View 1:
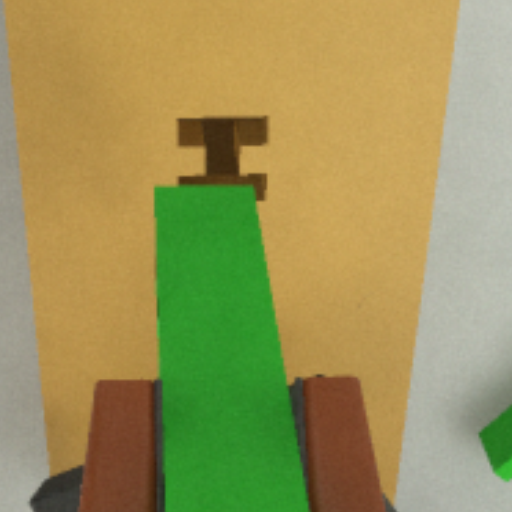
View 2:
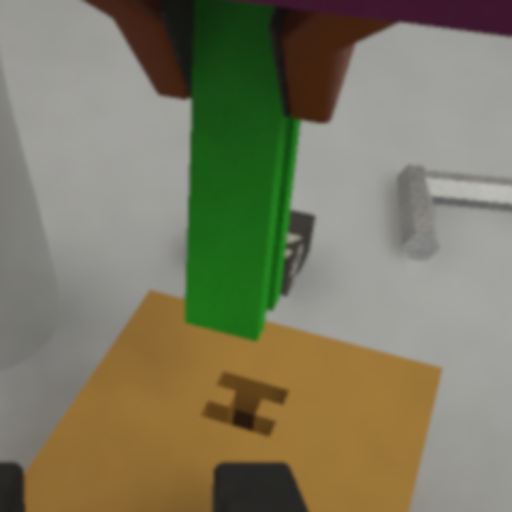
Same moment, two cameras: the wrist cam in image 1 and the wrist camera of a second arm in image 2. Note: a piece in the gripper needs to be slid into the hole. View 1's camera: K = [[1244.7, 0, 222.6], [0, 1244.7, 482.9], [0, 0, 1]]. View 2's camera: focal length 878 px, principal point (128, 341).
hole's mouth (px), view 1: (222, 160)
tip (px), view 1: (203, 230)
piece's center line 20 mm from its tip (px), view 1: (212, 322)
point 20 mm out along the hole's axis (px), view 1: (237, 236)
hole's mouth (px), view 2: (245, 402)
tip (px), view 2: (232, 310)
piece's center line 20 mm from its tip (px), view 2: (241, 194)
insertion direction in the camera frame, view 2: [-0.01, 0.76, 0.65]
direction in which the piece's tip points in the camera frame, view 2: [0.02, 0.76, 0.64]
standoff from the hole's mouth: 18 mm
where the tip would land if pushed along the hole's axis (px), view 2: (223, 396)
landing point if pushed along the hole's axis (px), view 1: (193, 162)

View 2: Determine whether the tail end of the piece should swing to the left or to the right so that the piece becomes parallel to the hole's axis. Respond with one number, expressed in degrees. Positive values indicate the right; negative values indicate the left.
+1

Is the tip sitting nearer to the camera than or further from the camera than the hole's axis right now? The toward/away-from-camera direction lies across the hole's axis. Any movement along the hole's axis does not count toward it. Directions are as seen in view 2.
further

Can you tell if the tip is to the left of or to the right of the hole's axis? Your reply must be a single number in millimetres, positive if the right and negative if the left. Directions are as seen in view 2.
-4

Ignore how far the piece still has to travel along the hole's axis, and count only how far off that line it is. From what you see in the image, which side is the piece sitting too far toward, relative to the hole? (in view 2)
The left

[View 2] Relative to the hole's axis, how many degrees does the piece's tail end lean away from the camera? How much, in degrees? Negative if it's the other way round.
0
